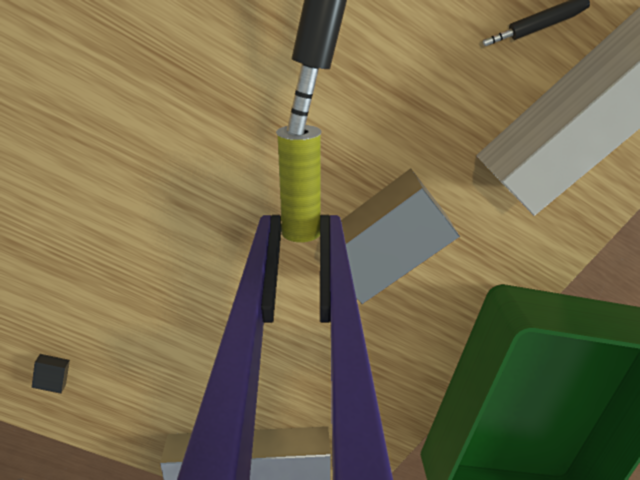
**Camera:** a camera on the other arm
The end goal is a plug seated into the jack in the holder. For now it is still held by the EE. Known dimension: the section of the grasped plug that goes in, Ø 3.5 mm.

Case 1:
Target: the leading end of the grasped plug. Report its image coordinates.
[294, 134]

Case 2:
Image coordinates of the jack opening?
[298, 131]

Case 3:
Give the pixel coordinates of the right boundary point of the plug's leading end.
[300, 135]

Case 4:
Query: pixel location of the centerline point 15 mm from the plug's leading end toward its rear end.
[312, 58]

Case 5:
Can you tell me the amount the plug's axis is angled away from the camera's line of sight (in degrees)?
77°

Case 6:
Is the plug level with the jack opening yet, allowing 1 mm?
yes

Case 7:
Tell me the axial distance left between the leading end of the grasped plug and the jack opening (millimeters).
0 mm

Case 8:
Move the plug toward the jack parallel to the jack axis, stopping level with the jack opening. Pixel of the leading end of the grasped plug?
[294, 136]

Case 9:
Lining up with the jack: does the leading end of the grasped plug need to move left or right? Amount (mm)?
right, 1 mm

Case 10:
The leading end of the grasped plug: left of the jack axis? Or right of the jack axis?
left

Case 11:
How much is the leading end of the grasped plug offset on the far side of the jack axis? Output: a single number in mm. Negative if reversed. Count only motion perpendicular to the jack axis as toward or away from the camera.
-3

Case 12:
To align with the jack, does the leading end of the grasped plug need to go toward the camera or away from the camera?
away

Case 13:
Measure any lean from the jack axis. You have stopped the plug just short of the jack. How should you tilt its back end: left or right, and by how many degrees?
Left, 14°

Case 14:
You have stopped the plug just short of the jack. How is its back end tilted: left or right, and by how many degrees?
Right, 14°

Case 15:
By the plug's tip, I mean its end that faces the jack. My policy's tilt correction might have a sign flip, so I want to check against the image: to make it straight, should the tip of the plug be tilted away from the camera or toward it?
The tip should be tilted away from the camera.

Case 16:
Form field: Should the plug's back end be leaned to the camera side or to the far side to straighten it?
The back end should be leaned 5° to the camera side.
